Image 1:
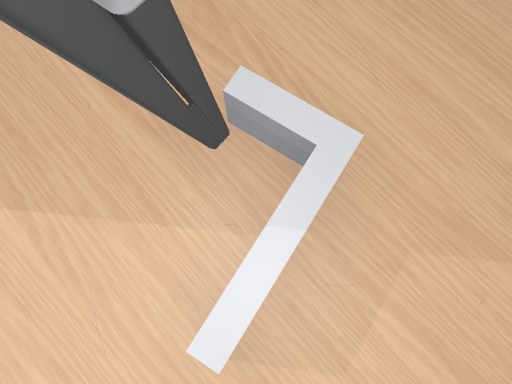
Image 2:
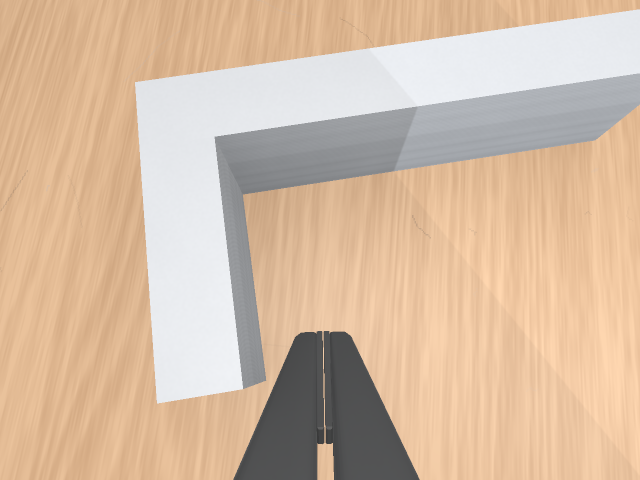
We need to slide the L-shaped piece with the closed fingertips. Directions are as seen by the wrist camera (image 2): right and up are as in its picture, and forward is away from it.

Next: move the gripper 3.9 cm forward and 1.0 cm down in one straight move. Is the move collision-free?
No

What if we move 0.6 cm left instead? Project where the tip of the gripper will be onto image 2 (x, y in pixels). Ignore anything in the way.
[295, 338]

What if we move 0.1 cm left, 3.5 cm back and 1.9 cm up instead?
[316, 266]
